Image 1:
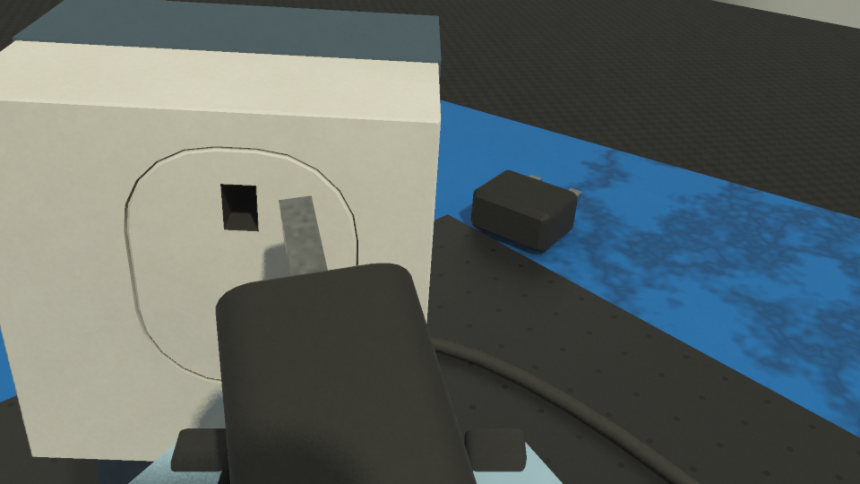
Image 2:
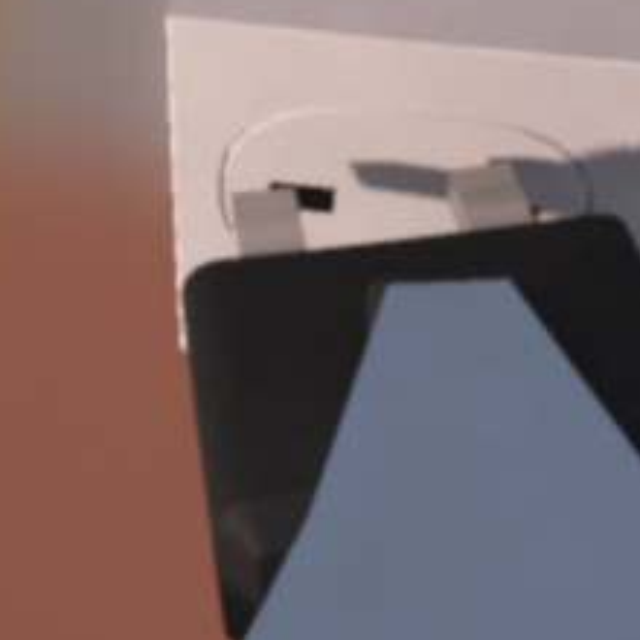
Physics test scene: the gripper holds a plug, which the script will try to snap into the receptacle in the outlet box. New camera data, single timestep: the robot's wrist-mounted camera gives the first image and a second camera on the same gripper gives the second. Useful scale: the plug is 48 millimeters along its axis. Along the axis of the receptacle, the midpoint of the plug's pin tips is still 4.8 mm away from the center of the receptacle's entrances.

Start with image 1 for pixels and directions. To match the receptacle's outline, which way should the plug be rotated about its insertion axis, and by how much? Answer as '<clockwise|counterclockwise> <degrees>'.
clockwise 3

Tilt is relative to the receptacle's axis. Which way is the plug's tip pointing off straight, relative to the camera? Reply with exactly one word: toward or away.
toward

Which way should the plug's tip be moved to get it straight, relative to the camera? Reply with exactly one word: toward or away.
away

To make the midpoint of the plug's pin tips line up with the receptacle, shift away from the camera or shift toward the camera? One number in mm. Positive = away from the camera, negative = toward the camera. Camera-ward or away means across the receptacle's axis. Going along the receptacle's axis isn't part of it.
6.1

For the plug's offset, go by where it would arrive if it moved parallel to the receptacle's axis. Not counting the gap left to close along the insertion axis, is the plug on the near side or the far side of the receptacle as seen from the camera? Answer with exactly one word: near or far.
near

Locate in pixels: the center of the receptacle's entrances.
(244, 276)

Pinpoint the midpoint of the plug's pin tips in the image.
(303, 274)

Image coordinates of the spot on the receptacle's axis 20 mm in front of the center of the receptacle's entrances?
(214, 367)

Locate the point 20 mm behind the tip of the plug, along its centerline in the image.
(326, 395)

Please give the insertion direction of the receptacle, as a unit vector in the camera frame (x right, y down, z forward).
[-0.01, -0.51, 0.86]

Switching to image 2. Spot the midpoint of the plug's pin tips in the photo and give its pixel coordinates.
(370, 190)

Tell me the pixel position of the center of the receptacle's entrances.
(404, 208)

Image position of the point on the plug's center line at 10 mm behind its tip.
(390, 256)

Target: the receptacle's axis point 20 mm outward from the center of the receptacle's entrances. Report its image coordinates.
(393, 368)

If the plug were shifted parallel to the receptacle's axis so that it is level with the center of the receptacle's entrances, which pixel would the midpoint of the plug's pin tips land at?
(374, 153)

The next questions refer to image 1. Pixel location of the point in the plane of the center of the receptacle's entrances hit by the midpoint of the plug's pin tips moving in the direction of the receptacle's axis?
(307, 255)

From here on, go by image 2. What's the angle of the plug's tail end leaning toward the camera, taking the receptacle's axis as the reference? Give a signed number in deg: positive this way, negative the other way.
14

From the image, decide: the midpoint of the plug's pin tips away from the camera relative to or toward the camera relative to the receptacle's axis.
toward

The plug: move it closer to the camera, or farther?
Farther
